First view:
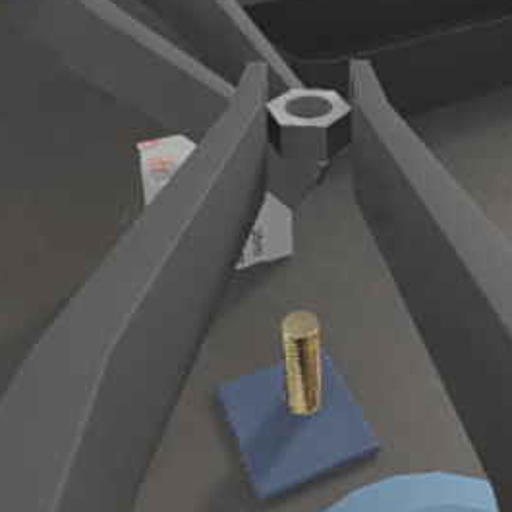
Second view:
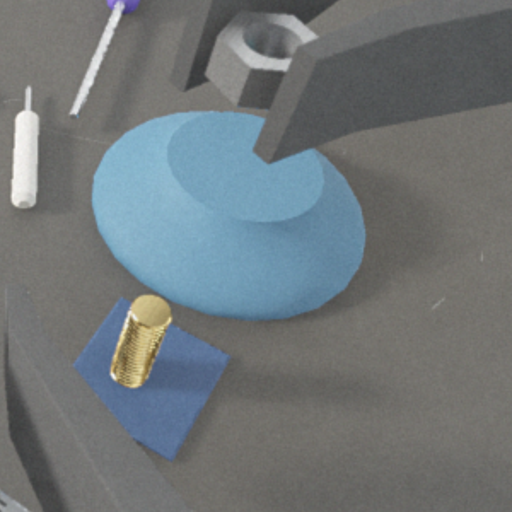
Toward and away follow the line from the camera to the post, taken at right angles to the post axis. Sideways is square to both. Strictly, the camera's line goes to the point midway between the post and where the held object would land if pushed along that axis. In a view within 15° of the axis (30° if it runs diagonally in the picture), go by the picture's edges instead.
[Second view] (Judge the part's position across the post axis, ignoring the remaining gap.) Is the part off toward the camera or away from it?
away
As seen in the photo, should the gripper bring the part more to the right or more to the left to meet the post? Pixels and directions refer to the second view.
It should bring it more to the left.
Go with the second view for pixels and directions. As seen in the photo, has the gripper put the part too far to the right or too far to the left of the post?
It has put it too far to the right.
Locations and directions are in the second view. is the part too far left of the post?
no
